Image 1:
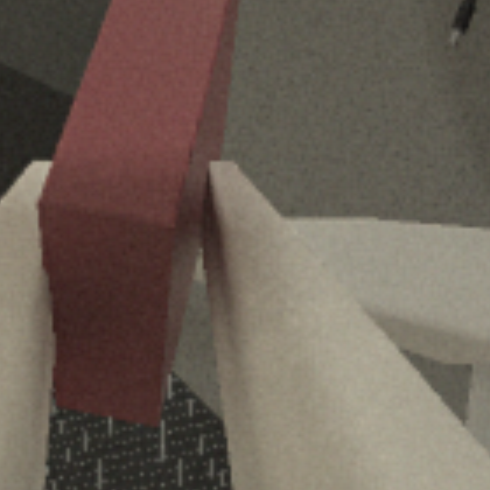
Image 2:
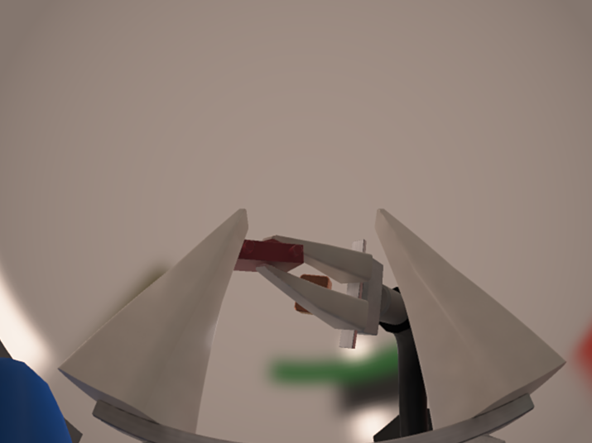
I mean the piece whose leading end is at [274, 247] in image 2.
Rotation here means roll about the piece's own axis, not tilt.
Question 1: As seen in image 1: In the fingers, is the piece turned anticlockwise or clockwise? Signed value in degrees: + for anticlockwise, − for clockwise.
-13
